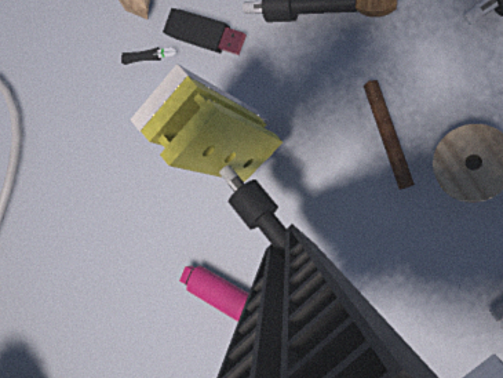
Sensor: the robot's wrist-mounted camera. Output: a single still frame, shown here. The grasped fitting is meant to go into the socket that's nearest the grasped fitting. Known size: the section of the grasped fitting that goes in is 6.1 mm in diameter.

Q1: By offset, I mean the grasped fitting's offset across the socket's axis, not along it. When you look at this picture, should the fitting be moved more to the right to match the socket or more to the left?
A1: right
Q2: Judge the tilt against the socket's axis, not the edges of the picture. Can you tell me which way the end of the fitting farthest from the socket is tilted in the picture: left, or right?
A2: Left
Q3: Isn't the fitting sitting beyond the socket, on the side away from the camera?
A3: Yes
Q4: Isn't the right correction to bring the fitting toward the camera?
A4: Yes
